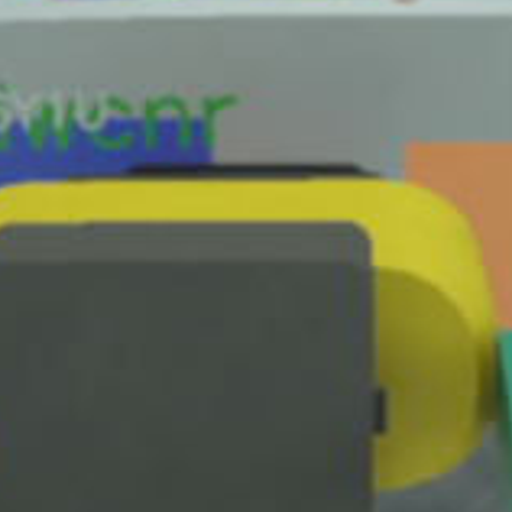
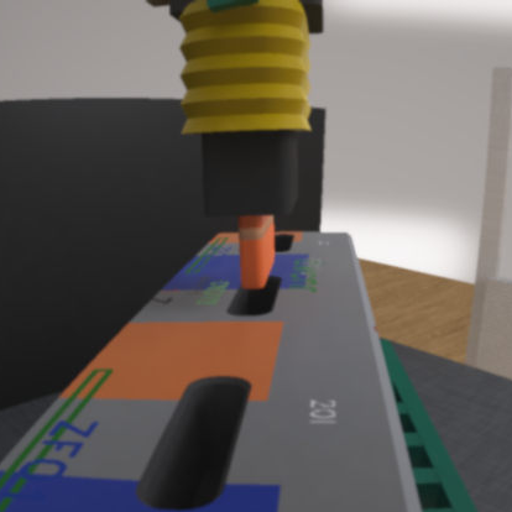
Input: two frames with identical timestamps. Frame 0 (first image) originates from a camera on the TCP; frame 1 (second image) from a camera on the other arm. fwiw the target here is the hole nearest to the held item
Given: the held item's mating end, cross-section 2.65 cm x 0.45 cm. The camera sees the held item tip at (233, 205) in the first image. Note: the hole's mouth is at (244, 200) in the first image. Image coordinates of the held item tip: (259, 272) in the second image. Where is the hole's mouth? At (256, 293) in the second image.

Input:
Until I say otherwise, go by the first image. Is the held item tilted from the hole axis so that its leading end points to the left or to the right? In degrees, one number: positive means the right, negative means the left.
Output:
0

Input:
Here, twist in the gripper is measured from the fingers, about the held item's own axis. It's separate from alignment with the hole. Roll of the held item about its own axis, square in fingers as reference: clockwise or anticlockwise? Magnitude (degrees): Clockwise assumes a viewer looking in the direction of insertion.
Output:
0 degrees

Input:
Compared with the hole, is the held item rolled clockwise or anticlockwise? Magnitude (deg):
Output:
0 degrees
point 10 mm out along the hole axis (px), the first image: (238, 225)
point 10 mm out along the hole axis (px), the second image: (254, 246)
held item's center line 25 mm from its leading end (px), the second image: (255, 153)
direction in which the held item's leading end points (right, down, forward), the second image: [0.01, 0.94, 0.35]
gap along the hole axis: 4 mm
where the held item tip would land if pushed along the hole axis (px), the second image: (260, 292)
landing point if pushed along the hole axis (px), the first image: (236, 195)

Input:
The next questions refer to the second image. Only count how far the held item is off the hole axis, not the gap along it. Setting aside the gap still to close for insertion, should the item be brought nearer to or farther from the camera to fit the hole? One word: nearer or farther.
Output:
nearer

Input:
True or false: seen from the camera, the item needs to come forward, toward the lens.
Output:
True
